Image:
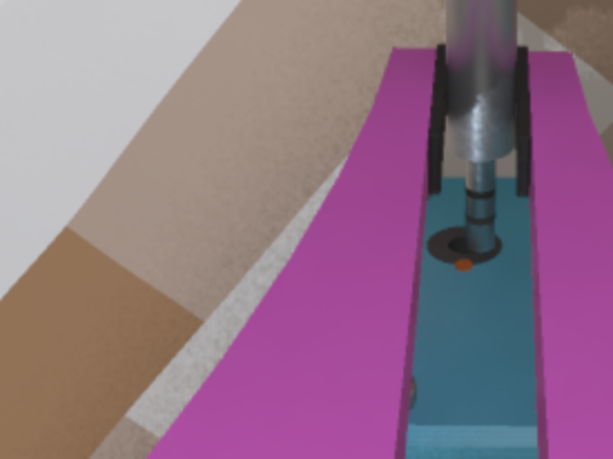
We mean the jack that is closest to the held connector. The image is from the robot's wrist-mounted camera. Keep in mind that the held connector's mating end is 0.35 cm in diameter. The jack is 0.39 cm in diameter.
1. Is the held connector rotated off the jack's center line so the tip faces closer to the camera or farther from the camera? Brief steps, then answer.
If it were straight, the held connector would be seen about 59° from end-on
It's seen about 56° from end-on
Its rear end leans 59 - 56 = 3° closer to the camera, so its tip points farther from the camera
So: farther

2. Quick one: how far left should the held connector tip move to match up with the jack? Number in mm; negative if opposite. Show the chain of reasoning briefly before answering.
Tip at (480, 247), jack at (464, 245)
Gap along the axis ≈ 0.2 mm
Pushed straight in, it lands at (480, 249)
Its miss has a component of 15.6 px right
Scale that way ≈ 8.5 px/mm
Offset = 15.6 / 8.5 = 1.8 mm
So: 1.8

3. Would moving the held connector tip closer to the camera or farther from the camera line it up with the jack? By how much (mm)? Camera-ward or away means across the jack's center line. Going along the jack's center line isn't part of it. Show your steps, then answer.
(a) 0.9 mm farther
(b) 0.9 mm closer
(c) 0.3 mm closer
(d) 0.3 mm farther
Tip at (480, 247), jack at (464, 245)
Gap along the axis ≈ 0.2 mm
Pushed straight in, it lands at (480, 249)
Its miss has a component of 4.0 px closer to the camera
Scale that way ≈ 4.41 px/mm
Offset = 4.0 / 4.41 = 0.9 mm
So: a
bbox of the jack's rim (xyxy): [448, 236, 481, 254]
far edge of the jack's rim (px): (464, 236)
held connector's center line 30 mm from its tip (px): (481, 16)
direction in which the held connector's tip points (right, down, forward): [-0.01, 0.90, 0.44]
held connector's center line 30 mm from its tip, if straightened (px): (481, 11)
